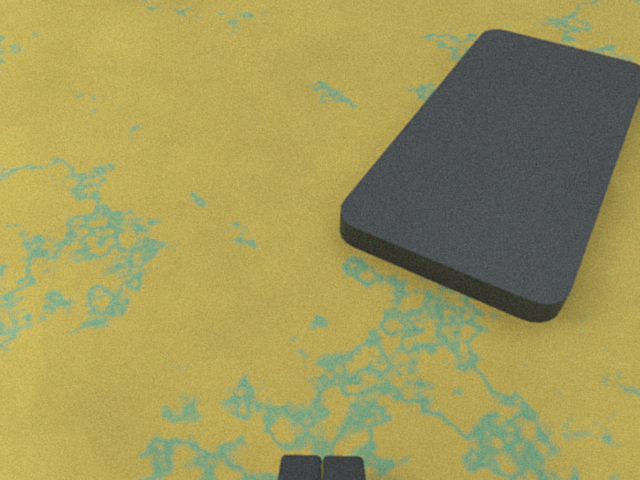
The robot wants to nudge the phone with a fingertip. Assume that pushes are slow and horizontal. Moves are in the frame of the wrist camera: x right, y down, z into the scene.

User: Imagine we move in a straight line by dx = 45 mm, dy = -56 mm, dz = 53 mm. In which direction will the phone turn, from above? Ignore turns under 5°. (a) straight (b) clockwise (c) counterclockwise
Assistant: a
